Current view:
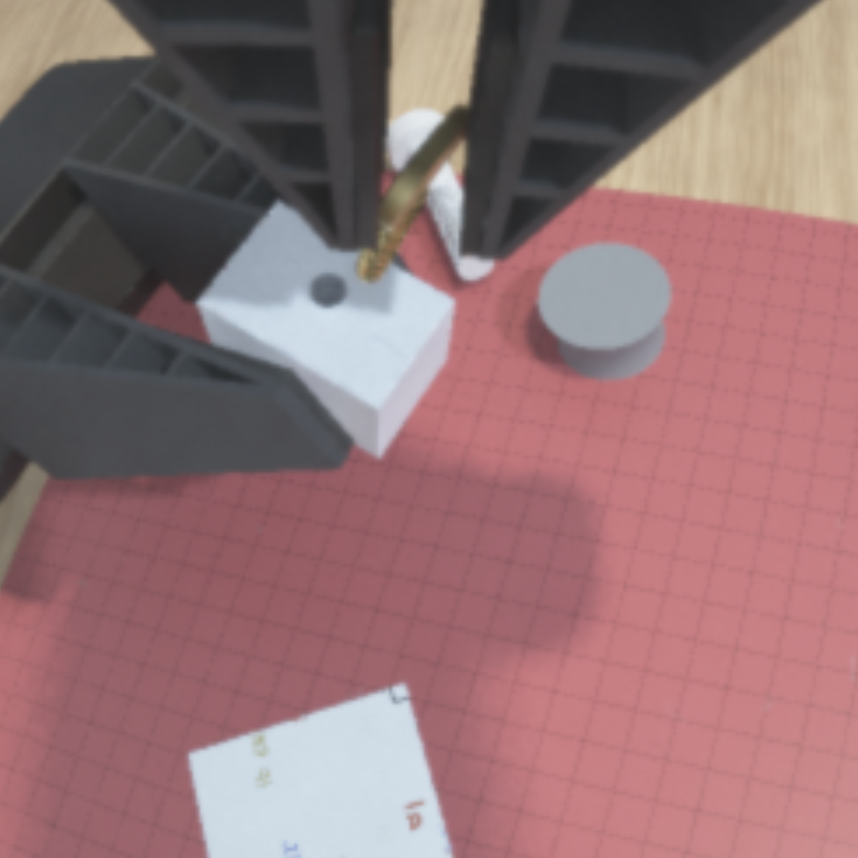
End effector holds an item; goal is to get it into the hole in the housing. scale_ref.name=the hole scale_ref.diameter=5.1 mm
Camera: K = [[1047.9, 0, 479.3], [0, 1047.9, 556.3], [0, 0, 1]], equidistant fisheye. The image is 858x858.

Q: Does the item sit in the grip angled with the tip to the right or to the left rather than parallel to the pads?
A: Left
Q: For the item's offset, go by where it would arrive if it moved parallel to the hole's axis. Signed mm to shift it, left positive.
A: 5.5 mm
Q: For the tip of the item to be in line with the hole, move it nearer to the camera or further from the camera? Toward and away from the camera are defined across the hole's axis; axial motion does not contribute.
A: Nearer
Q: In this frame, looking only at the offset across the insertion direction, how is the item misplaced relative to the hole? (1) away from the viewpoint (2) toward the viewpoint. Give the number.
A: 1
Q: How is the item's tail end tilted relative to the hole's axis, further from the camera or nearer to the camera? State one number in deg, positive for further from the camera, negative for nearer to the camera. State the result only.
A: -6.5
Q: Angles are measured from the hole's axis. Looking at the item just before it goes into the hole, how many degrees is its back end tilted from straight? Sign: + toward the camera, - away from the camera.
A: +6.5°
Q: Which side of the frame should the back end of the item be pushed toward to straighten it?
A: Left
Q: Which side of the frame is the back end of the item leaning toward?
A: Right
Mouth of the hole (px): x=327, y=290
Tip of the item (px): x=369, y=269
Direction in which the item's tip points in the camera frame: [-0.29, 0.12, 0.95]
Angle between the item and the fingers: 13.1 deg
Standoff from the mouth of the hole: 2.2 mm
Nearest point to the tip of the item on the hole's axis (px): x=327, y=282
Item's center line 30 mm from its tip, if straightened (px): x=367, y=134
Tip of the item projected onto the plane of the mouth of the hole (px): x=369, y=277
